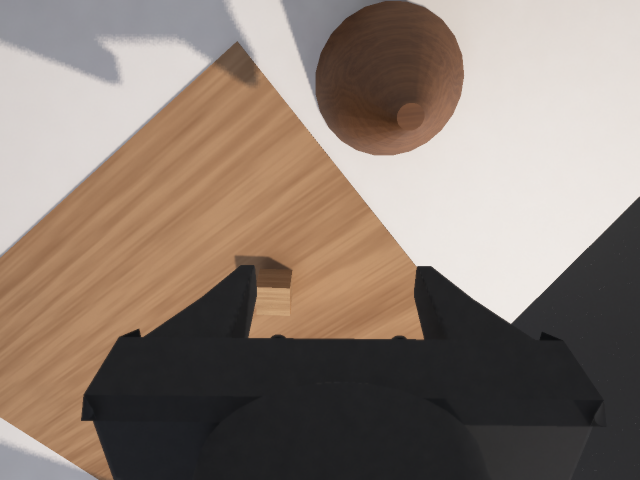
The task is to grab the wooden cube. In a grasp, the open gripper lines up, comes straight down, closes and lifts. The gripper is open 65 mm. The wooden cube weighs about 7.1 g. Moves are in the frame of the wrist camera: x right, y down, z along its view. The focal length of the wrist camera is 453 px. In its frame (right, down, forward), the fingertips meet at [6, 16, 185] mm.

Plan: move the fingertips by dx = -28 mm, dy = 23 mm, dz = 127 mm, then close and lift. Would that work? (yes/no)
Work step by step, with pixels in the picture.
Open fingertips: [242, 296] and [336, 297]
Their height above the table: 14 mm
Way in: clear.
The fingers overlap it by 9 mm from their tips.
Width at the pads: 23 mm
Once gripped, the pads press on it head-on.
Weight: about 7.1 g
Center of mass: [274, 292], 3 mm horizontally from the middle of where it's gripped
The pads can hold that.
Answer: yes
